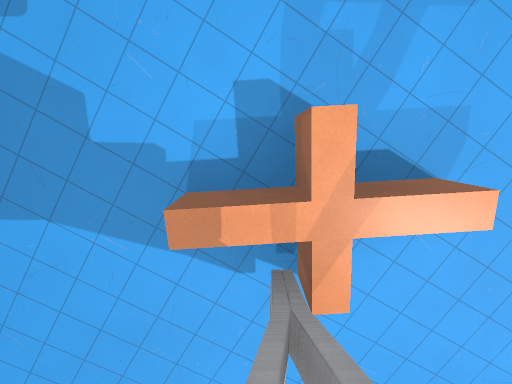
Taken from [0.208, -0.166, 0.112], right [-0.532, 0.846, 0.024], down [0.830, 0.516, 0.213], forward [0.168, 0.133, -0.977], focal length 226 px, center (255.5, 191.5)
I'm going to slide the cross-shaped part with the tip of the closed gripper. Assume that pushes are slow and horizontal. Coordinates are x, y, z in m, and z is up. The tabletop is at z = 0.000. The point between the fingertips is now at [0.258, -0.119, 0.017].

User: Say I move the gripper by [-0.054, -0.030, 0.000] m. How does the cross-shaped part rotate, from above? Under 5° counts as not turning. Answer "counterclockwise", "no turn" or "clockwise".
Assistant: clockwise

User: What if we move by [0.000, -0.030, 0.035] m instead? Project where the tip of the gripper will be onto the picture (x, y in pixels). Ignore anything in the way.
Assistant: [214, 315]

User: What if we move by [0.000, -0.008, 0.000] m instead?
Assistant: [265, 279]

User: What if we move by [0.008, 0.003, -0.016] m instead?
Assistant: [273, 282]
